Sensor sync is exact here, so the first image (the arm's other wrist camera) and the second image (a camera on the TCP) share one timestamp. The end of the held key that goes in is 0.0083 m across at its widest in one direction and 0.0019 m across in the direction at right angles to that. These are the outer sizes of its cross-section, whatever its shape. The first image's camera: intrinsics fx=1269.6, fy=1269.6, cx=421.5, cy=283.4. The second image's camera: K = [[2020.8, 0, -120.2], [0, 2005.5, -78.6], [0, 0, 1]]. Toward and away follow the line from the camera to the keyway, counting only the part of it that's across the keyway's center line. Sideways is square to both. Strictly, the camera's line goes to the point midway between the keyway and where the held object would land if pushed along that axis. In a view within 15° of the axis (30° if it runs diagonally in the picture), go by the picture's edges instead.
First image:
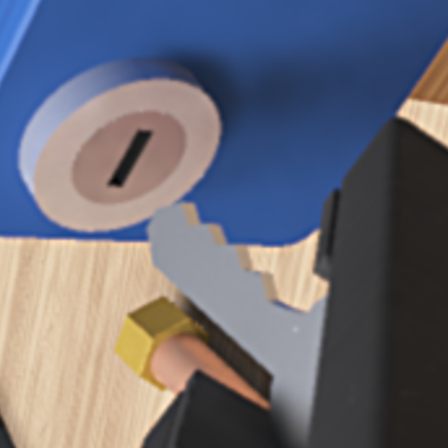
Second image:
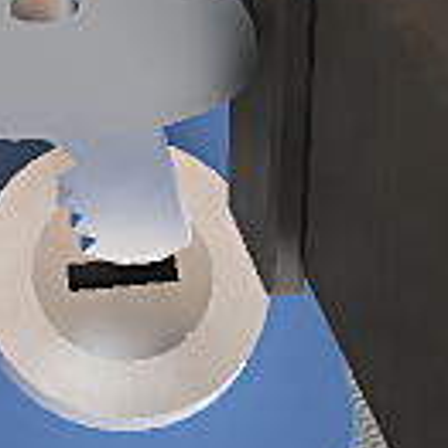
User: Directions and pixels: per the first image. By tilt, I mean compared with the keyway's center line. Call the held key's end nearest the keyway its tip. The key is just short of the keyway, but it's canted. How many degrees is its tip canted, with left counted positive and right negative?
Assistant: +12°

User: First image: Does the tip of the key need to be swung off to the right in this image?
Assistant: Yes.

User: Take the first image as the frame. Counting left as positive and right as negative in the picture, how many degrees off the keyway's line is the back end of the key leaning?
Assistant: -12°

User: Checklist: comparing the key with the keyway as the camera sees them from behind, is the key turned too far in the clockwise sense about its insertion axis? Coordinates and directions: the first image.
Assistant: Yes

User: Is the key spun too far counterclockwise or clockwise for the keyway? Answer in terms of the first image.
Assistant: Clockwise

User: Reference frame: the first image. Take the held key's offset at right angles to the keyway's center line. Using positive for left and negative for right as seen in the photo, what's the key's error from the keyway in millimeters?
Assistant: +1.0 mm

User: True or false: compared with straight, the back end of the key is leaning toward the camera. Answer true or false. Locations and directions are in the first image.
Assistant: true

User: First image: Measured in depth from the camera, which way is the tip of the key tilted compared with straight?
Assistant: Away from the camera

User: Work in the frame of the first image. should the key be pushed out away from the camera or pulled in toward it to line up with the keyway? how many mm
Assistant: pushed out away from the camera, 1.2 mm
